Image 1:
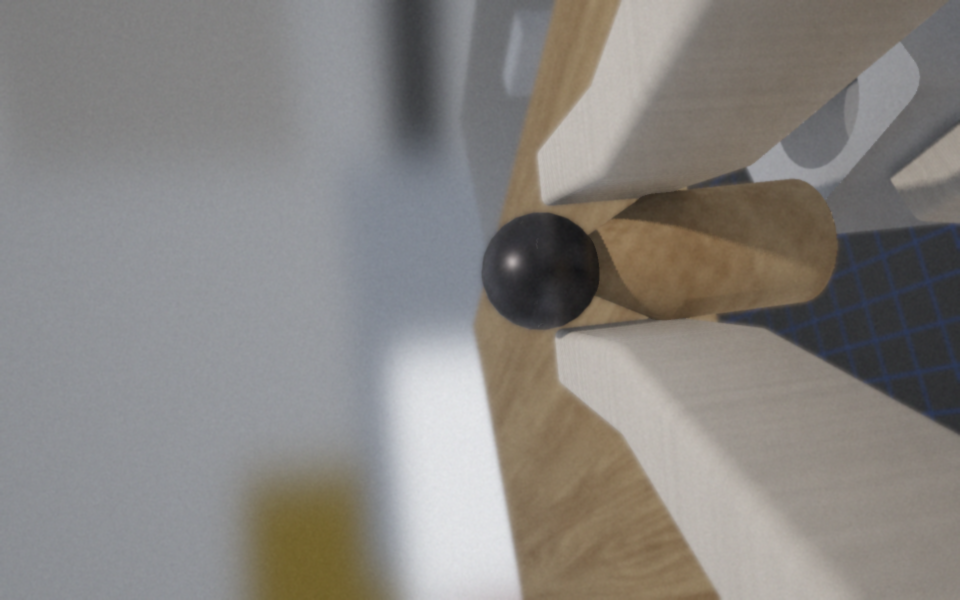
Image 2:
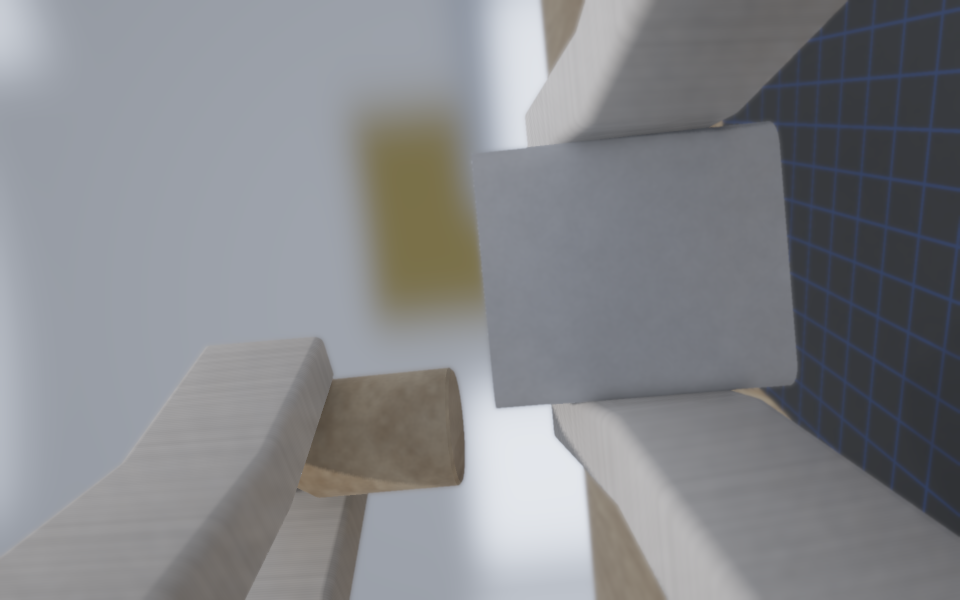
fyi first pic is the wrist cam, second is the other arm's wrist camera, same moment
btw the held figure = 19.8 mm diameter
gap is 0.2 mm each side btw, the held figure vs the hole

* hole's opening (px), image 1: (813, 107)
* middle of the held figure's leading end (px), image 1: (795, 241)
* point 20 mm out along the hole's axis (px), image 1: (701, 114)
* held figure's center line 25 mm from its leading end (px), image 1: (647, 258)
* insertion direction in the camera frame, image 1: [0.98, -0.10, 0.15]
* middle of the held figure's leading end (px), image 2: (457, 425)
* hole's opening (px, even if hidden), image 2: (491, 302)
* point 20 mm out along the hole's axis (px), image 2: (364, 313)
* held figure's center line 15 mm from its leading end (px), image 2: (371, 433)
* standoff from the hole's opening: 8 mm
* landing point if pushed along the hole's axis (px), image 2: (504, 421)
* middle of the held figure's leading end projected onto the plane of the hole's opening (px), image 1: (840, 236)
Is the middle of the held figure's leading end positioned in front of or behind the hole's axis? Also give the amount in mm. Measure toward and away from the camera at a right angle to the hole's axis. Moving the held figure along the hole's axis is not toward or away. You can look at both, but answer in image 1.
6 mm in front
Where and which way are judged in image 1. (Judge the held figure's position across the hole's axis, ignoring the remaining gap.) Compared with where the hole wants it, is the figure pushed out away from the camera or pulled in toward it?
Pulled in
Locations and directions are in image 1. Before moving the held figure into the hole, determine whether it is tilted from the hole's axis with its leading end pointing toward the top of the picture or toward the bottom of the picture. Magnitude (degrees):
1° up
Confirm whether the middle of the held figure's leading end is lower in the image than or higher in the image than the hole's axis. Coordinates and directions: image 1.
lower
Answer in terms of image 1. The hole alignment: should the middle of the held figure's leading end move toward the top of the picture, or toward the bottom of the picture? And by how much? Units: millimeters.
21 mm up
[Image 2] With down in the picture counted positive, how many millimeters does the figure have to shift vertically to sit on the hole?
-19 mm
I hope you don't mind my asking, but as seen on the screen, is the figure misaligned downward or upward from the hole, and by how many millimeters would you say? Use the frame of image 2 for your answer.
Downward, 19 mm
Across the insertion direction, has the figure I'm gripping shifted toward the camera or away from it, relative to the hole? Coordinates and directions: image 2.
It has shifted away from the camera.
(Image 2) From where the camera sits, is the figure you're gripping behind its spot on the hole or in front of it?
Behind
